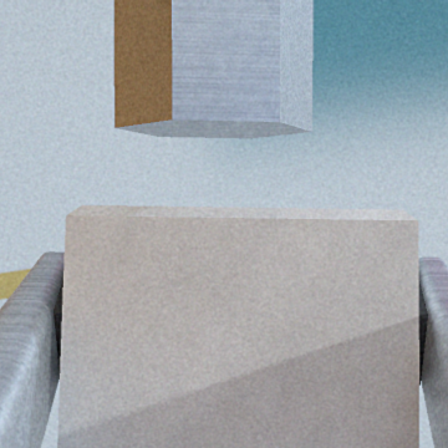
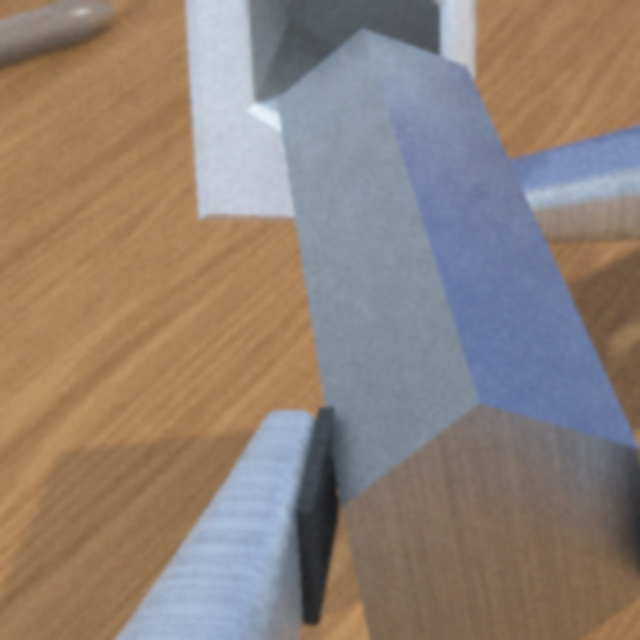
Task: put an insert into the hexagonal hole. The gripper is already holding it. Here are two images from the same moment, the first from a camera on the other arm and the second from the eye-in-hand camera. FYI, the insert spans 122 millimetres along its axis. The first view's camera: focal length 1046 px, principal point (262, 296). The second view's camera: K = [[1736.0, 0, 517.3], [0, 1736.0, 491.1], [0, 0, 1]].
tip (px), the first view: (214, 130)
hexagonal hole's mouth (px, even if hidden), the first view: (254, 227)
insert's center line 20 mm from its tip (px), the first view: (214, 17)
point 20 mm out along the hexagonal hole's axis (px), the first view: (256, 122)
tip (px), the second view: (381, 135)
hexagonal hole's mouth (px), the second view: (345, 58)
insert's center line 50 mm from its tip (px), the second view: (418, 262)
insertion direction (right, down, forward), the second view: [0.01, -0.52, 0.86]
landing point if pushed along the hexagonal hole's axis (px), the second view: (388, 102)
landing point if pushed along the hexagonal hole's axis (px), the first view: (213, 219)

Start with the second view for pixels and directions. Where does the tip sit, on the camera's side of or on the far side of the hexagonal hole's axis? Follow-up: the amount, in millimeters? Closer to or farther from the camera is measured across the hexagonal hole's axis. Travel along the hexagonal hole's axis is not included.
far side, 5.4 mm

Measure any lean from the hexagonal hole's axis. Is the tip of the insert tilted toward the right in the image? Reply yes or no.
no

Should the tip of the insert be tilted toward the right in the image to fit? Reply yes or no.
yes

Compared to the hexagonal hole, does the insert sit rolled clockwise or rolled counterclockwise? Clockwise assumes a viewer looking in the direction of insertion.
counterclockwise
